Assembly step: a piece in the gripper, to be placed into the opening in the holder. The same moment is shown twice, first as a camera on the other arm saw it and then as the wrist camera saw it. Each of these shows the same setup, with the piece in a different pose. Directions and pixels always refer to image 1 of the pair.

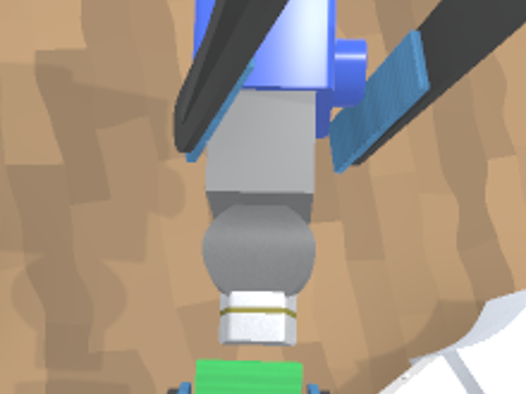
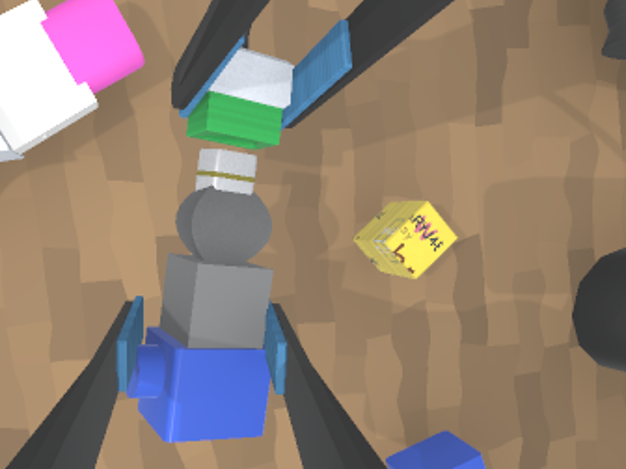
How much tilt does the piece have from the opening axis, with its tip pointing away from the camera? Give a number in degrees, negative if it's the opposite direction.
-5

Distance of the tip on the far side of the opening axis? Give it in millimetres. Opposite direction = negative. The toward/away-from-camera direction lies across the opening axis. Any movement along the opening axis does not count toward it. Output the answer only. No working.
-3.6

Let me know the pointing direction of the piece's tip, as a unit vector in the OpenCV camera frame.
[-0.03, 0.99, -0.11]

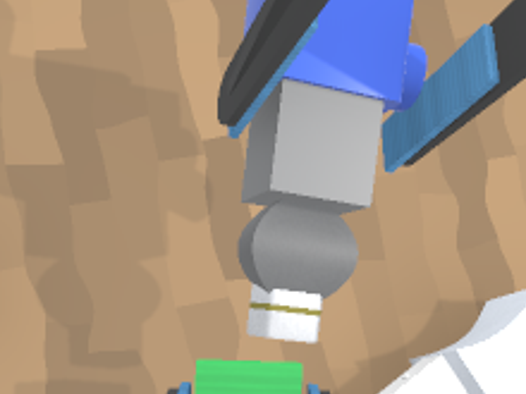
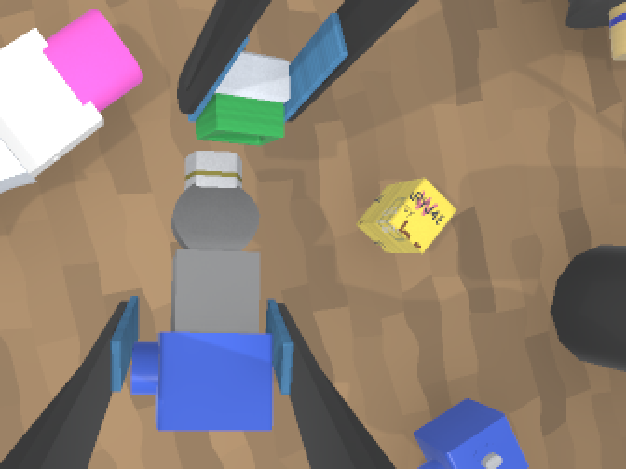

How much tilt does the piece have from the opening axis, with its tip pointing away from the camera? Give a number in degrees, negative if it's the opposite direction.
5

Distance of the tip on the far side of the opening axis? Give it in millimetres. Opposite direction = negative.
1.3

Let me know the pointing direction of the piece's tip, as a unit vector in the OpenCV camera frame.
[-0.12, 0.99, 0.06]

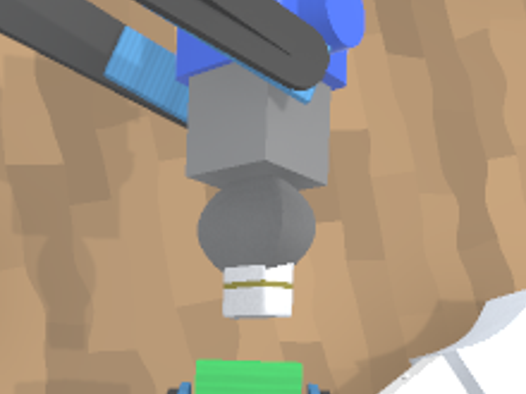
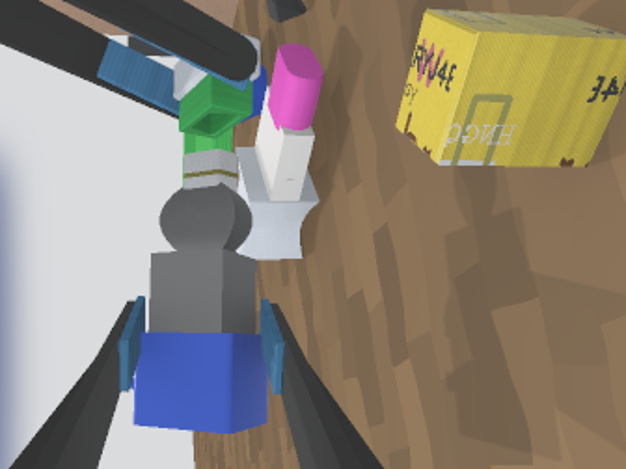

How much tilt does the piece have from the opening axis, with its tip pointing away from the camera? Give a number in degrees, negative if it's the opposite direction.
0

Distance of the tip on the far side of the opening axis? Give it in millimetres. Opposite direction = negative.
-1.9

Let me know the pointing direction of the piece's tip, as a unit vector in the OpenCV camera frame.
[-0.04, 1.00, -0.03]
